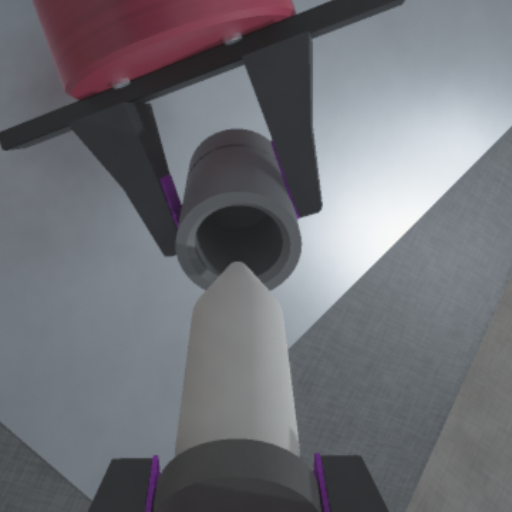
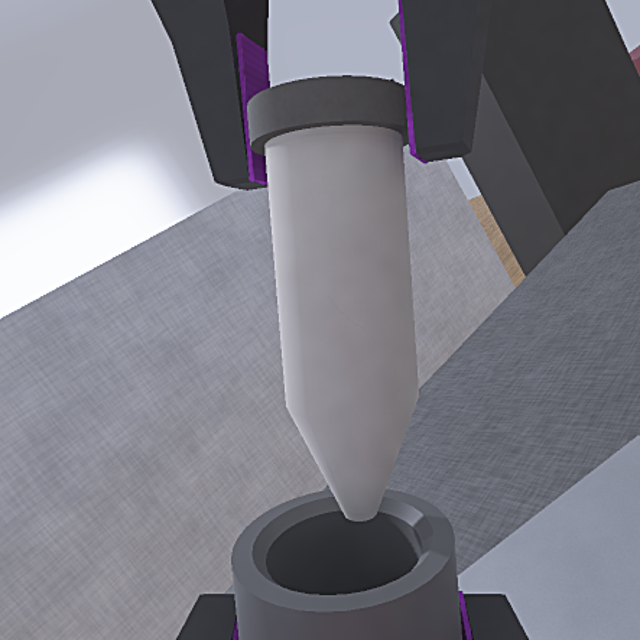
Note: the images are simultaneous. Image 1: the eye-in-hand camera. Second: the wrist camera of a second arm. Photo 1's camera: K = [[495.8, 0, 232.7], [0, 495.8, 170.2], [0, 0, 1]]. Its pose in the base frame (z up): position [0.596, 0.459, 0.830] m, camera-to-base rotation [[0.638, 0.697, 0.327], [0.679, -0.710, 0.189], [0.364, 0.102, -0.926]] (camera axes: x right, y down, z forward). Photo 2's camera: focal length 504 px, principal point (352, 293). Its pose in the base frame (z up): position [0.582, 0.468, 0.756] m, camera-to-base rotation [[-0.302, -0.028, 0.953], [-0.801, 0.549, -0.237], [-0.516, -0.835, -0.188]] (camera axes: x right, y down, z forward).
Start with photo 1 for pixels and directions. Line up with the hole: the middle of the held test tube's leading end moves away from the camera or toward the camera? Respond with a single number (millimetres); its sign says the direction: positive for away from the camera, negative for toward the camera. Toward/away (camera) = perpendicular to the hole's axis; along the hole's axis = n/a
-7
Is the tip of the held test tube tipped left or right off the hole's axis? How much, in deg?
right, 1 deg
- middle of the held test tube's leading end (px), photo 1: (237, 269)
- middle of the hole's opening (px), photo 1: (238, 247)
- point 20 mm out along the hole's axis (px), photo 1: (240, 297)
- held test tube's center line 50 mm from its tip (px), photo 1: (237, 436)
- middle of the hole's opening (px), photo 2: (343, 536)
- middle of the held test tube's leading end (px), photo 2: (360, 512)
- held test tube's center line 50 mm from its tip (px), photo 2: (338, 208)
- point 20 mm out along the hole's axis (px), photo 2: (331, 407)
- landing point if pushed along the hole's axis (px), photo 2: (360, 514)
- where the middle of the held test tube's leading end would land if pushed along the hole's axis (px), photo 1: (237, 269)
